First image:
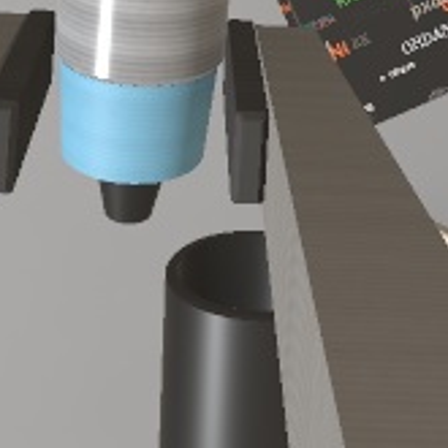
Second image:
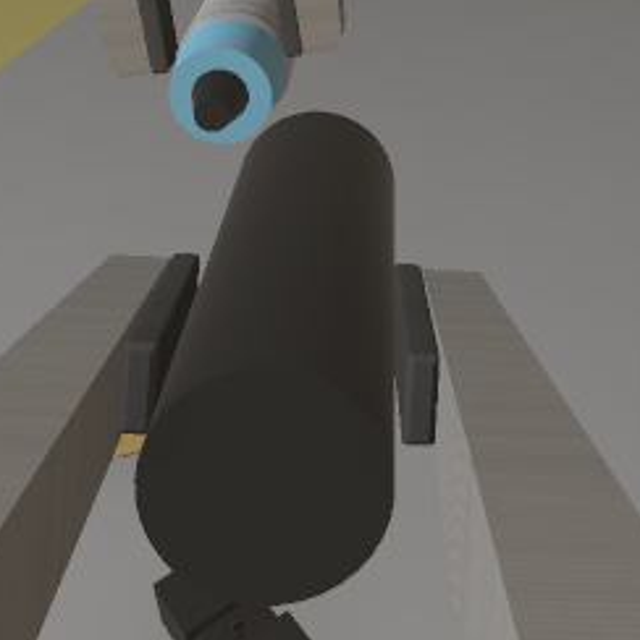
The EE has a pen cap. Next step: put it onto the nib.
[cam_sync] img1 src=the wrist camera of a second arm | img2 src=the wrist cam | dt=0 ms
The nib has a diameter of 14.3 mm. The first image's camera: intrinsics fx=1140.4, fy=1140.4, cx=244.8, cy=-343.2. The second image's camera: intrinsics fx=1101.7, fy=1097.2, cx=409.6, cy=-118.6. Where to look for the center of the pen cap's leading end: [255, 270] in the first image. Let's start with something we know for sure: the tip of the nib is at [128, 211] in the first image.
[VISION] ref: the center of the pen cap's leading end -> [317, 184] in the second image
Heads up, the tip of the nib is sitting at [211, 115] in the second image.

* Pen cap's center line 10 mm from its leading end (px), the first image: [252, 376]
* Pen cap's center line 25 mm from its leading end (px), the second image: [297, 296]
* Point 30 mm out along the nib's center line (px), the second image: [150, 252]
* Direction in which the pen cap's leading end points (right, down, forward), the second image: [-0.01, -0.13, 0.99]
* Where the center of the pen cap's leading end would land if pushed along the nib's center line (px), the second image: [323, 150]
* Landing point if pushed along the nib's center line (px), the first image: [262, 184]

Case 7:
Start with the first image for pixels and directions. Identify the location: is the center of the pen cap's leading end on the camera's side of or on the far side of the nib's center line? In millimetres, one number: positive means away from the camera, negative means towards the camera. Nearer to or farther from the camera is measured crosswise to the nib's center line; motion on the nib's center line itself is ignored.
6.7

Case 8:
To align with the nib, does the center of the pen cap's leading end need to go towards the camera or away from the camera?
Towards

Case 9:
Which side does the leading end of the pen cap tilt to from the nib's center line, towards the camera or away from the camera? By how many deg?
5° away

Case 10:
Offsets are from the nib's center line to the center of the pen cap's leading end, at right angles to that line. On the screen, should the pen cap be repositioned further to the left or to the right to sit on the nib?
It should be repositioned further to the left.

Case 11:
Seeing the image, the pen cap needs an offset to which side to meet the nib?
The left
